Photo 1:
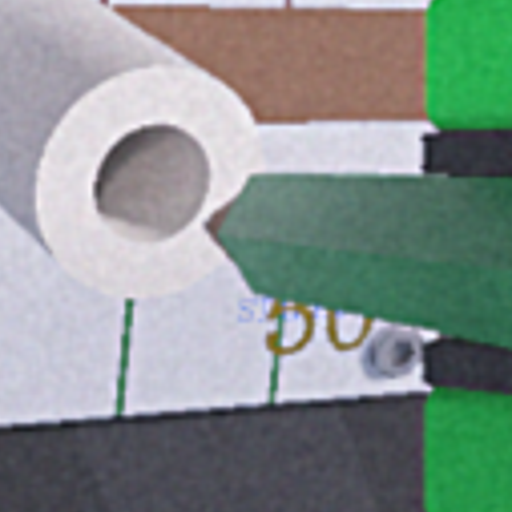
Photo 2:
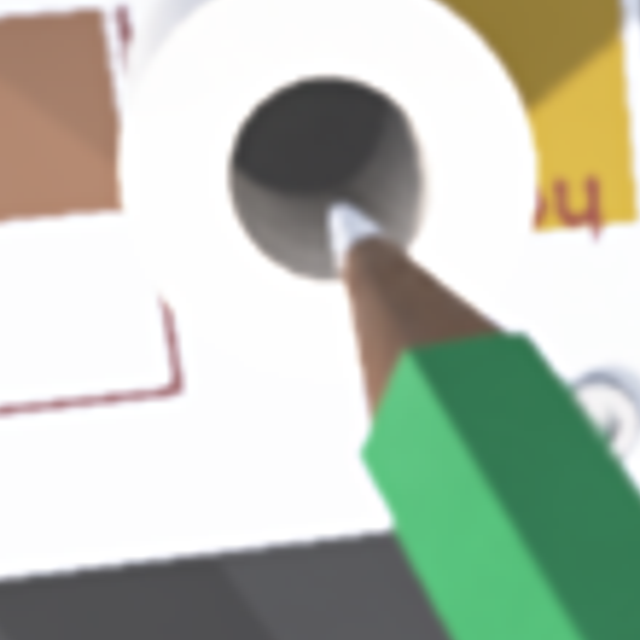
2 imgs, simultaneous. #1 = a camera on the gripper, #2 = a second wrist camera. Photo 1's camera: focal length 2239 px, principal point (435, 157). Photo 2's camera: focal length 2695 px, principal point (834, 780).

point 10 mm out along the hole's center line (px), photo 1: (202, 223)
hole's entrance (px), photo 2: (331, 181)
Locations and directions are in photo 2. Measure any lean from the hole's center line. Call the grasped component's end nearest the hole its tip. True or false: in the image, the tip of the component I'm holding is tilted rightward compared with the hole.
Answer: False
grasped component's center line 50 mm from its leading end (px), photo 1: (445, 249)
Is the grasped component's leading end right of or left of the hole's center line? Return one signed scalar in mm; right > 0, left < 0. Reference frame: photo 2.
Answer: 0
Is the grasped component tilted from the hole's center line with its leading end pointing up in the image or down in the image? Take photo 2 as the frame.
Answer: up
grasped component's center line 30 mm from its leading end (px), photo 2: (553, 563)
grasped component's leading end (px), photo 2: (341, 215)
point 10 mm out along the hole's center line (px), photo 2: (346, 212)
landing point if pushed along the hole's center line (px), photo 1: (155, 183)
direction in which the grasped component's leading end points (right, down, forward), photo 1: [-0.35, 0.00, 0.94]
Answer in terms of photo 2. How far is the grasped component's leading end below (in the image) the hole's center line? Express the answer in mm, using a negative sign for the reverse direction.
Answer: 0
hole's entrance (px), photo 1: (152, 183)
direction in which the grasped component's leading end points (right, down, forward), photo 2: [-0.39, -0.57, 0.73]
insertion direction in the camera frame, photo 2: [-0.24, -0.34, 0.91]
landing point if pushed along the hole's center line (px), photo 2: (326, 182)
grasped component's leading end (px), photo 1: (206, 224)
